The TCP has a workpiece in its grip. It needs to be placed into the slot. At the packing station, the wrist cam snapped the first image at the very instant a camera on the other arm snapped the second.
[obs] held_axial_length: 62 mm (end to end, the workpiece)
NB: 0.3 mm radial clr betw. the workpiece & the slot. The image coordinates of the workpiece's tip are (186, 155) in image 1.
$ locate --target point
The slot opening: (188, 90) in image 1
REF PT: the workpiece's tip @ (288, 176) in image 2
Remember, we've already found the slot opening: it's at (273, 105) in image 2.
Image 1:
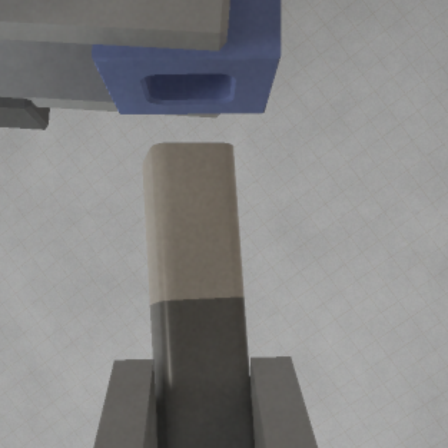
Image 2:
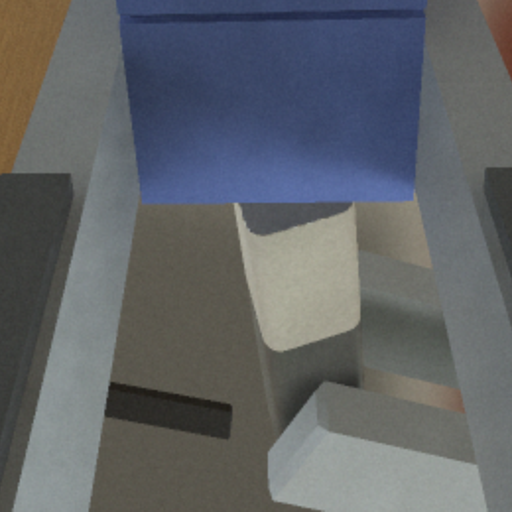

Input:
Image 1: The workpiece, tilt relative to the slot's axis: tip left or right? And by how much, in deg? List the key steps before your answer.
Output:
Tip at (186, 155)
30 mm back along its center line: (196, 326)
If it were straight, that would be at (184, 326)
The difference has a component of 12.5 px right
At about 5.82 px/mm, that's 12.5 / 5.82 = 2.1 mm
Its tail end leans asin(2.1 / 30) = 4° that way, so its tip points left
So: Left, 4 deg
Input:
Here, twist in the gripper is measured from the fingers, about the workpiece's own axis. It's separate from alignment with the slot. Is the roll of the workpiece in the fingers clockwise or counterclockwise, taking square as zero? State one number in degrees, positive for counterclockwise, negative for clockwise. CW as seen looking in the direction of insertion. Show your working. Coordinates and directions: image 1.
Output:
Across its tip, its midline runs from (145, 155) to (225, 155)
Square in the fingers, that would run from (145, 158) to (227, 152)
So it's rolled about 14° clockwise
So: -14
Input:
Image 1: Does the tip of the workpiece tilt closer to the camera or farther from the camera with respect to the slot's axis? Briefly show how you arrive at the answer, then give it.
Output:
If it were straight, the workpiece would be seen about 77° from end-on
It's seen about 73° from end-on
Its tail end leans 77 - 73 = 4° closer to the camera, so its tip points farther from the camera
So: Farther
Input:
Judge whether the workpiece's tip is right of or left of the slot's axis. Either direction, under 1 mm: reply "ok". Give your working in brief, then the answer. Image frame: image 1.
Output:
Tip at (186, 155), slot at (188, 90)
Gap along the axis ≈ 12.1 mm
Pushed straight in, it lands at (186, 87)
Its miss has a component of 1.8 px left
Scale that way ≈ 5.63 px/mm
Offset = 1.8 / 5.63 = 0.3 mm
So: ok
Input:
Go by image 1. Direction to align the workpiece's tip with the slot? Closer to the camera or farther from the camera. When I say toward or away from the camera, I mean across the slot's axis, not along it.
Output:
Farther
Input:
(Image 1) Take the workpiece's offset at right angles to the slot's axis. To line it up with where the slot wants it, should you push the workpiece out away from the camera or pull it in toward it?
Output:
Push out
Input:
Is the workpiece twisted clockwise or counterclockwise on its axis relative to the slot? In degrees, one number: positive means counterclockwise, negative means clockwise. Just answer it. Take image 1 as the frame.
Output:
-15
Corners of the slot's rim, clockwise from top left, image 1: (142, 76), (232, 75), (229, 103), (151, 103)
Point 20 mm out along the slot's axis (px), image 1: (187, 201)
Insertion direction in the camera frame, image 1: [0.01, -1.00, 0.05]
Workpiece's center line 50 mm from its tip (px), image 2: (311, 380)
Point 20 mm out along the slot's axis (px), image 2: (277, 217)
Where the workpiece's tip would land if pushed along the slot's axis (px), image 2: (286, 106)
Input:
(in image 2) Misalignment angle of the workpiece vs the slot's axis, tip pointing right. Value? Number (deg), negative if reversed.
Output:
-3
